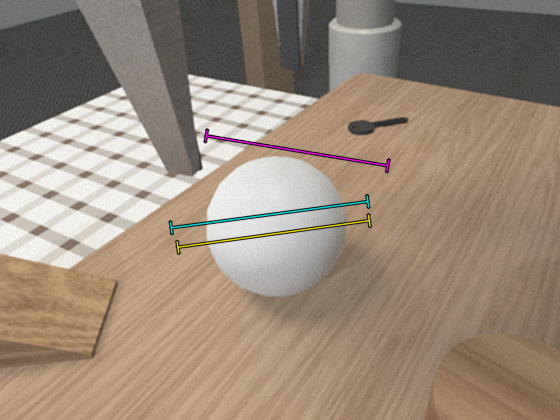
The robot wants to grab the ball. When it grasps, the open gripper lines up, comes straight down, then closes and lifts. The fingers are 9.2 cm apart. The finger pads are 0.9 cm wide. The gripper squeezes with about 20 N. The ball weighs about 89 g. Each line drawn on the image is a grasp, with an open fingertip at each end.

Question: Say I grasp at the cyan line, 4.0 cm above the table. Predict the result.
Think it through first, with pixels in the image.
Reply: Open fingertips: (171, 227) and (367, 201)
Way in: clear.
The fingers overlap it by 2.6 cm from their tips.
Width at the pads: 6.2 cm
Once gripped, the pads press on it about 10° from head-on.
Weight: about 89 g
Center of mass: (277, 226), 0.1 cm horizontally from the middle of where it's gripped
The pads can hold that.
Answer: It's held firmly, and lifts cleanly.
